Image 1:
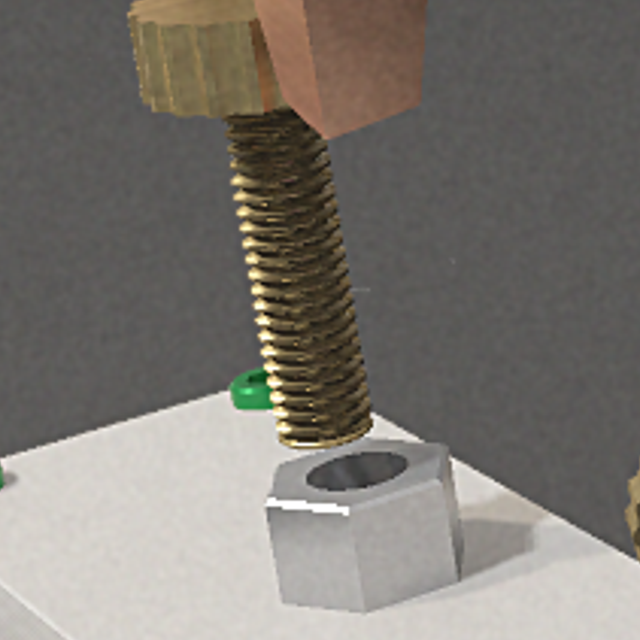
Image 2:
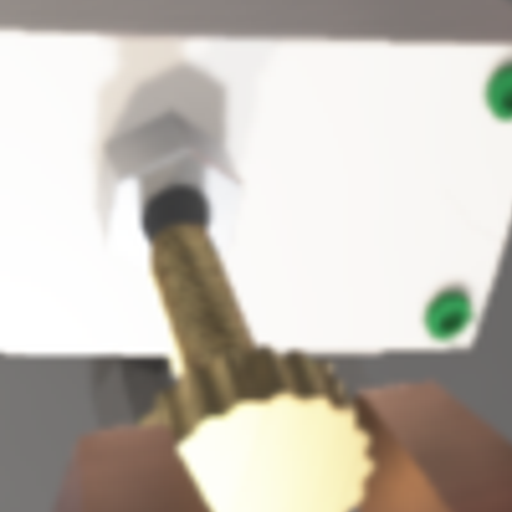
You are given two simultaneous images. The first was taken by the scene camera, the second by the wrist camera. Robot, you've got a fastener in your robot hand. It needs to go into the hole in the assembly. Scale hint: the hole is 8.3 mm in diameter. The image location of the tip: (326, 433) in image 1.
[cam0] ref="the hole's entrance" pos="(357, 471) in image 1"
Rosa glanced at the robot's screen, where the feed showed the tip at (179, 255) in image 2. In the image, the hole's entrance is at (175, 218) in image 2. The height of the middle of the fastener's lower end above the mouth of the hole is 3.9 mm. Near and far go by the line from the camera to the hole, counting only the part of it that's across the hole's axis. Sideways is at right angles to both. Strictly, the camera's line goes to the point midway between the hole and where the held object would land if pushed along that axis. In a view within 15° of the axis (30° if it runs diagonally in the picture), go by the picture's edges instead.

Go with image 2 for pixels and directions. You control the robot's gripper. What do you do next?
Shift the fastener 1.0 mm right and 1.8 mm toward the camera. Then slide it straight in.

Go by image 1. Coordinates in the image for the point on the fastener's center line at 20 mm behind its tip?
(285, 194)

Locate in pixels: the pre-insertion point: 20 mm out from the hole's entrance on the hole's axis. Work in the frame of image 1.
(317, 234)

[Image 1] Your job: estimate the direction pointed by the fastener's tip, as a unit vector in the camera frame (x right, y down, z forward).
[0.13, 0.95, 0.29]

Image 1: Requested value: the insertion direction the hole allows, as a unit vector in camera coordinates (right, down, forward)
[0.13, 0.95, 0.29]

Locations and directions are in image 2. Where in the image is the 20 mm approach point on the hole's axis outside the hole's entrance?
(216, 327)

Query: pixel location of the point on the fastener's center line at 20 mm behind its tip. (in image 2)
(221, 370)

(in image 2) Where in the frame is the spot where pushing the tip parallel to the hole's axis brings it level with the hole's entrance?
(172, 235)

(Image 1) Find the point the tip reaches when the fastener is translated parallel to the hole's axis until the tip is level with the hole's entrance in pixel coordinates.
(333, 478)
